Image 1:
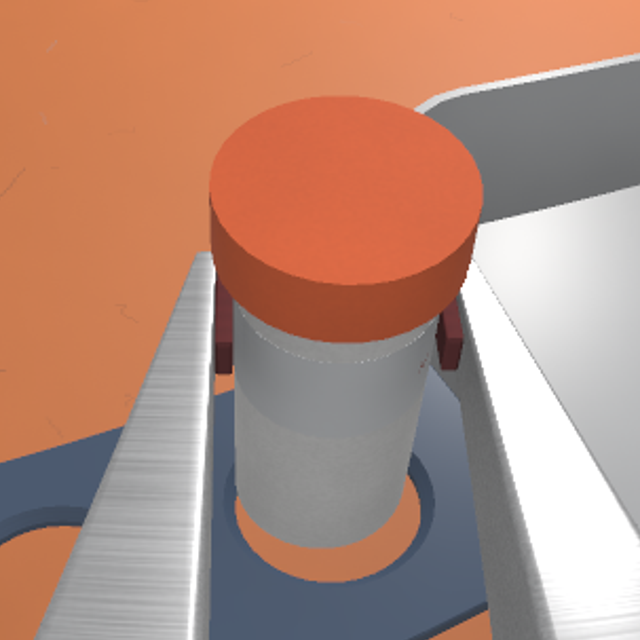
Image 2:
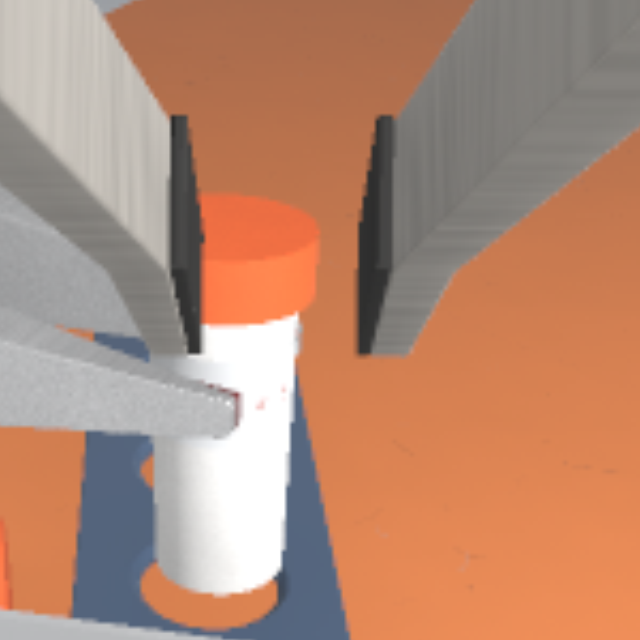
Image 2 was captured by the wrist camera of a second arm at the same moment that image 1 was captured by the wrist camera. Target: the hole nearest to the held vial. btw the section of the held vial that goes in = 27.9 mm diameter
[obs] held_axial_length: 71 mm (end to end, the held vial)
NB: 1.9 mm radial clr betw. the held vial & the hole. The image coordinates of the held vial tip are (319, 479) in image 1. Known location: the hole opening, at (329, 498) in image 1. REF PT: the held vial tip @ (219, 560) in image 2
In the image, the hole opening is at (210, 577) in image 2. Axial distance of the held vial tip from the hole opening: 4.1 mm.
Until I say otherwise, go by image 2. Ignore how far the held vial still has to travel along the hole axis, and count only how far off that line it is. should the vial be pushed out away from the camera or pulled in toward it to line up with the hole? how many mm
pulled in toward the camera, 1.2 mm

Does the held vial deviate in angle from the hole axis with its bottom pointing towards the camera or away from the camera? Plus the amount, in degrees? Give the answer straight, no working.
1° towards

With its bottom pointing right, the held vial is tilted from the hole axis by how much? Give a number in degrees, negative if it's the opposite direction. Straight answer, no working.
+3

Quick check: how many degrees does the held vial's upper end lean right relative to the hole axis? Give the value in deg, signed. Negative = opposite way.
-3
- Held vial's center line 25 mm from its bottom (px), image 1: (327, 397)
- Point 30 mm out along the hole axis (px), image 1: (340, 393)
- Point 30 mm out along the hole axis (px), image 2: (217, 460)
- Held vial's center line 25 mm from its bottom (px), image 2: (220, 459)
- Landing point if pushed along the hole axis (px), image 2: (218, 575)
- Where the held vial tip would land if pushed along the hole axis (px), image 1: (318, 492)

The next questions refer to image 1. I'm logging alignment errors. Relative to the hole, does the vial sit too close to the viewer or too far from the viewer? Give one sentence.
It sits too far from the viewer.
